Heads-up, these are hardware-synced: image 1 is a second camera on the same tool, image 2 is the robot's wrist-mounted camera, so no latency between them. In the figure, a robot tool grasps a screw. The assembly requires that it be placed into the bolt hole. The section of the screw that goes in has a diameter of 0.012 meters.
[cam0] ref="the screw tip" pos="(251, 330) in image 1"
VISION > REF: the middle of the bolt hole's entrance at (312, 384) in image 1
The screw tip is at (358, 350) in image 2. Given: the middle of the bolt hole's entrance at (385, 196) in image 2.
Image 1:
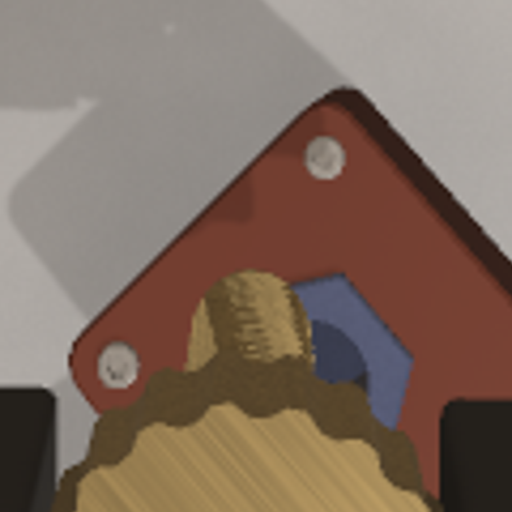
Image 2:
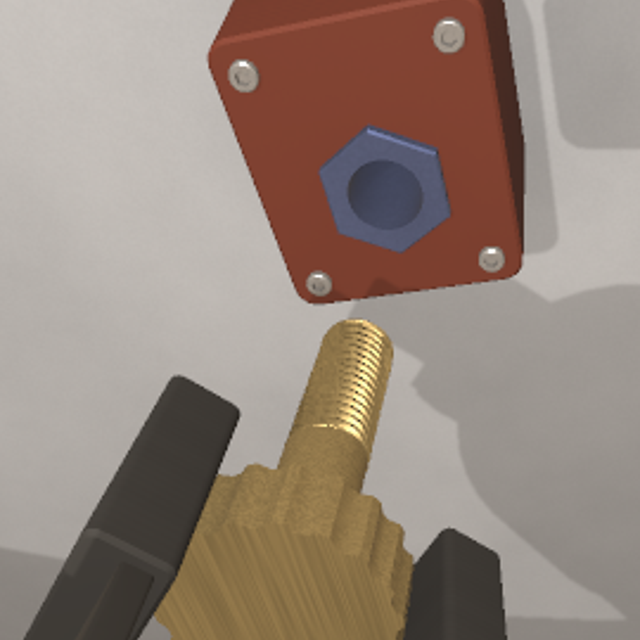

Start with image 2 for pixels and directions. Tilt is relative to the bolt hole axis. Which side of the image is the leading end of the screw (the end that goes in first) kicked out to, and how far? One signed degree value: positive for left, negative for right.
-3°
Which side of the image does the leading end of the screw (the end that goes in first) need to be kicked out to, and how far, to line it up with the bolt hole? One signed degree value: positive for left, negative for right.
3°
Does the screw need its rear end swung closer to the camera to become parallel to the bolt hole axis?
No
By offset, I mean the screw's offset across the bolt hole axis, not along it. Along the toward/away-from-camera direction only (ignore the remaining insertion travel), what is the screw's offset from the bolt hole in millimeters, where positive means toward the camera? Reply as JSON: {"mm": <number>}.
{"mm": -10.6}
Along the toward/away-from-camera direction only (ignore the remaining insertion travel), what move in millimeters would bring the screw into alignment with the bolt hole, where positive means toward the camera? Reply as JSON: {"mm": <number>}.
{"mm": 10.6}
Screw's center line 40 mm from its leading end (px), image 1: (247, 509)
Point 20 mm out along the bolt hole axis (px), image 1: (296, 426)
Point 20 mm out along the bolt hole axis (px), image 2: (371, 266)
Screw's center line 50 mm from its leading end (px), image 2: (295, 559)
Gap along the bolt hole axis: 27.9 mm
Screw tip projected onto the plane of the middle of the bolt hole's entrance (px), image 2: (377, 248)
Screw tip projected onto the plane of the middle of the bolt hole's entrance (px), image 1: (279, 286)
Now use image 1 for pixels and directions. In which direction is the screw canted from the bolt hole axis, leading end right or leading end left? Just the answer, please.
Left
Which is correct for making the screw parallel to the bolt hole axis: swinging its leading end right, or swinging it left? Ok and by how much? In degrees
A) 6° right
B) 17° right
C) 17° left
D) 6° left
A
